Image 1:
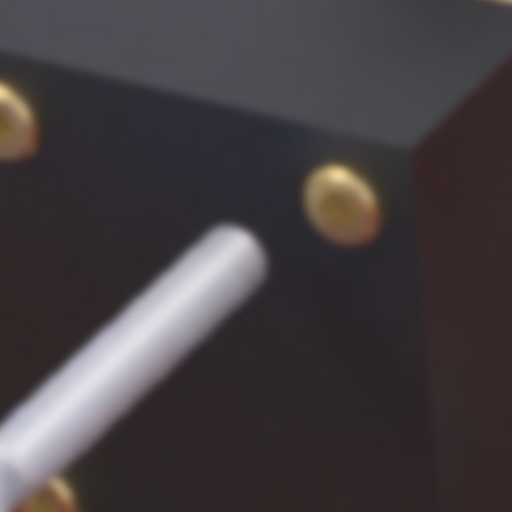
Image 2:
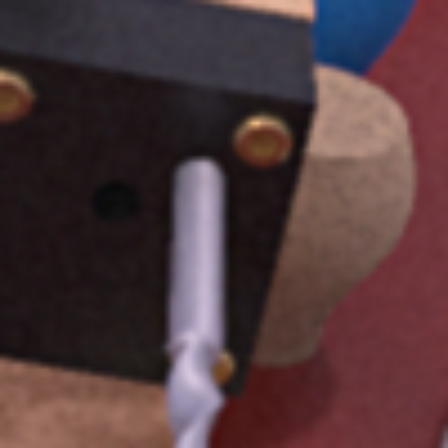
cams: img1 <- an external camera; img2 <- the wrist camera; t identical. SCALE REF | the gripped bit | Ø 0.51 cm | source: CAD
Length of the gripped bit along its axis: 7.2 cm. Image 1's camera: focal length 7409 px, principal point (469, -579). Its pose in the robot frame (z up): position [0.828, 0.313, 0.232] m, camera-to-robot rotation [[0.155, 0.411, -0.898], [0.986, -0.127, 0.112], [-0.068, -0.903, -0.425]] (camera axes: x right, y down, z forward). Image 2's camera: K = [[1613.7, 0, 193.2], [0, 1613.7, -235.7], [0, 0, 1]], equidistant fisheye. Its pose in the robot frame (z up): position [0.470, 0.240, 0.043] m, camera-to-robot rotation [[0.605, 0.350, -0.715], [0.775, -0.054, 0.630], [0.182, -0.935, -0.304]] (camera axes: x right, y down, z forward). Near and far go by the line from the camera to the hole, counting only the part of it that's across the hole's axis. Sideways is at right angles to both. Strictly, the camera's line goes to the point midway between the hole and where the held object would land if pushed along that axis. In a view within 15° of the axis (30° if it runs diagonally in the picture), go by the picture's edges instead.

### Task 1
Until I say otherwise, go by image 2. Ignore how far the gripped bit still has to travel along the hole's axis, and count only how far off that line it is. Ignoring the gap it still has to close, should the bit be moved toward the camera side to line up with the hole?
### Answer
No
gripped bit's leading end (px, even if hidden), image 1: (239, 255)
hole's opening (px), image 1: (192, 296)
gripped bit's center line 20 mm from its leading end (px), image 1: (94, 390)
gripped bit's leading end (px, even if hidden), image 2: (199, 177)
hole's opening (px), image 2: (116, 202)
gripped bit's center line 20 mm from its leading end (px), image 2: (196, 280)
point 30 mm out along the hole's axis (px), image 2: (99, 359)
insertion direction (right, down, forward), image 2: [0.02, -0.31, 0.95]
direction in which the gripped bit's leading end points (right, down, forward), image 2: [0.01, -0.31, 0.95]
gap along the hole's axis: 0.006 m
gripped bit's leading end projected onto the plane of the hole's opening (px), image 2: (199, 152)
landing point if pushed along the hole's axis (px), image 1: (278, 219)
